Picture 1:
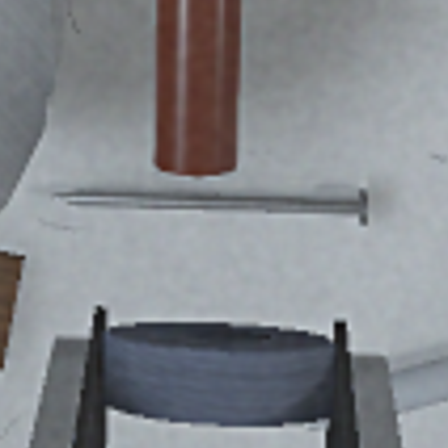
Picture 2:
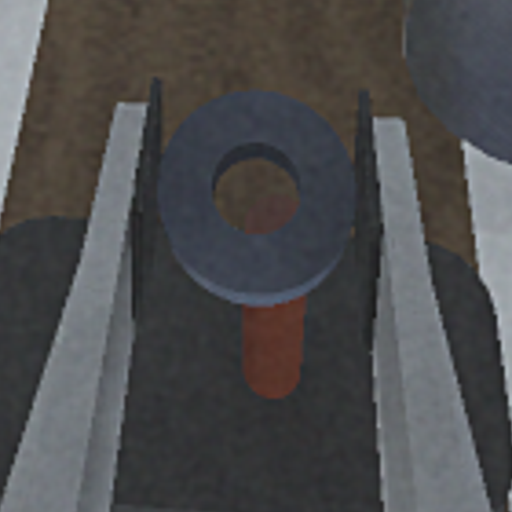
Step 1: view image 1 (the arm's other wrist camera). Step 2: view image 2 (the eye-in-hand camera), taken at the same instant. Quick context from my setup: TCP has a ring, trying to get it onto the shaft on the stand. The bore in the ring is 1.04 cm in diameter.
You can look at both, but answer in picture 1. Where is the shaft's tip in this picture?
(195, 163)

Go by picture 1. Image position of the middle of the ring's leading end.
(218, 334)

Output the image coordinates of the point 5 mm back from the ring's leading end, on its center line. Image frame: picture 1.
(217, 386)

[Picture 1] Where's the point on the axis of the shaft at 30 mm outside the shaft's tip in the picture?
(189, 431)

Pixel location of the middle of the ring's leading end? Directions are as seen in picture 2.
(256, 202)

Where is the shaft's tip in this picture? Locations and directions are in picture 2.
(277, 224)

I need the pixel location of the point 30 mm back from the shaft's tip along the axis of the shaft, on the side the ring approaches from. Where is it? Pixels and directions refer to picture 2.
(284, 81)

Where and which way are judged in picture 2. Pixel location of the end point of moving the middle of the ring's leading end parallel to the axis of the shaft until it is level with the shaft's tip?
(254, 271)

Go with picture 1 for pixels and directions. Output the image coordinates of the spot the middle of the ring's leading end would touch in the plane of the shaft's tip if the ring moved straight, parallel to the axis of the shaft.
(222, 186)

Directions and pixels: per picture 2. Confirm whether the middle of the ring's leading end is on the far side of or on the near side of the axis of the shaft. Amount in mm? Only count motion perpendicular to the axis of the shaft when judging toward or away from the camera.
Near side, 6.8 mm

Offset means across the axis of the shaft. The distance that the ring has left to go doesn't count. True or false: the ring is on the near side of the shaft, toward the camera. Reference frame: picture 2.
True

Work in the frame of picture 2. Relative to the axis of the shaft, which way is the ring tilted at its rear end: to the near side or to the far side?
Near side
